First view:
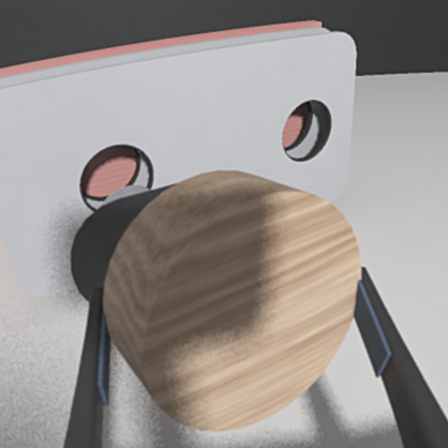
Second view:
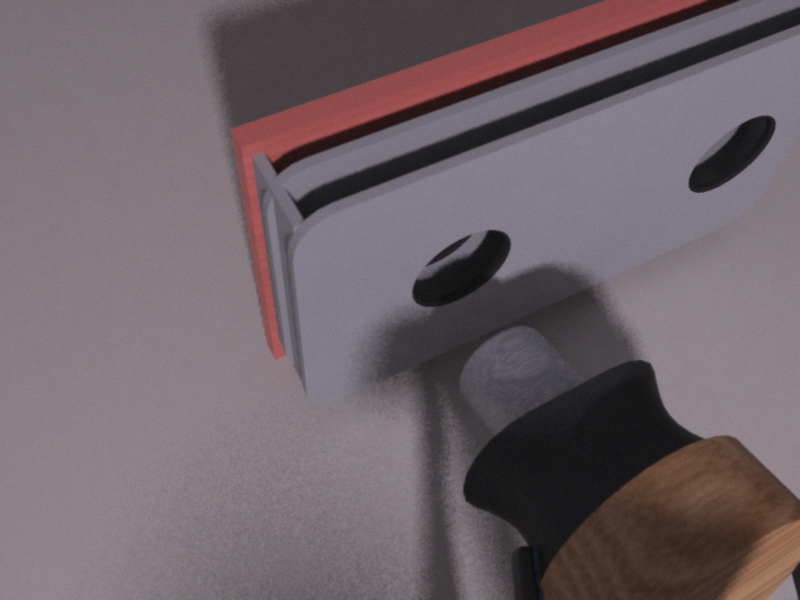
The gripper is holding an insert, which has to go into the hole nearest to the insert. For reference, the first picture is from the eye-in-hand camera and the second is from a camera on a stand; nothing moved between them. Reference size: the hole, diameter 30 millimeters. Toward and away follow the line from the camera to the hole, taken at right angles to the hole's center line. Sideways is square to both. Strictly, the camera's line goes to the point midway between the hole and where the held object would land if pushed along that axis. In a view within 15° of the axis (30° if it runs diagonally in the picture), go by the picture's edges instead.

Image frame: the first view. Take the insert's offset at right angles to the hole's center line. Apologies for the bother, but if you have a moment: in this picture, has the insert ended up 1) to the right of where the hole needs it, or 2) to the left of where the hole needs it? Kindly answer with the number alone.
2

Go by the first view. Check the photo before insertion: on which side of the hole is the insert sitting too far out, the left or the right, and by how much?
The left, 5.6 mm

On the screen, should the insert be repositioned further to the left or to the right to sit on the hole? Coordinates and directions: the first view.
It should be repositioned further to the right.

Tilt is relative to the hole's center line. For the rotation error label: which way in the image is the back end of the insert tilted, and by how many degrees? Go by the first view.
Right, 7°

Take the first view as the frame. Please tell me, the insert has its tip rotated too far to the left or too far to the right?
Too far to the left.

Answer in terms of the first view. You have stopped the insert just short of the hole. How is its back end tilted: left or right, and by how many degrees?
Right, 7°

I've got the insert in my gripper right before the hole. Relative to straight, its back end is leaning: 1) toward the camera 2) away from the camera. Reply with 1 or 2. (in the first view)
1

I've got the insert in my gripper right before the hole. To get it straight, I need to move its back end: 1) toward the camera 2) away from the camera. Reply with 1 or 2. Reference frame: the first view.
2
